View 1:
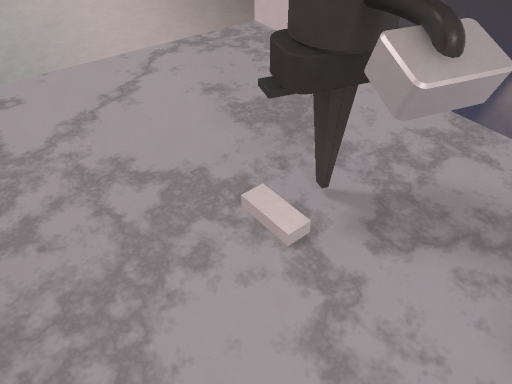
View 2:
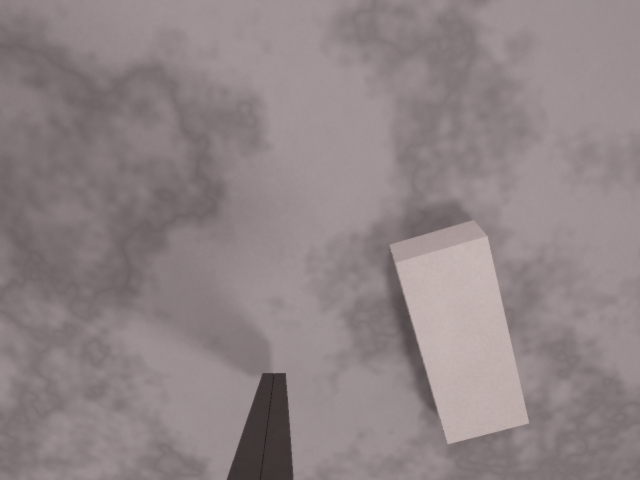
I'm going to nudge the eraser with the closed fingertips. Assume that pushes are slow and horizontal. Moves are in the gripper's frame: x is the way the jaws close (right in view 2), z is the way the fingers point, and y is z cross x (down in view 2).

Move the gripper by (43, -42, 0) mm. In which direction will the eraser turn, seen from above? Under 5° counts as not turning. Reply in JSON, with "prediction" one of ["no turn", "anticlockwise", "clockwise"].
{"prediction": "clockwise"}
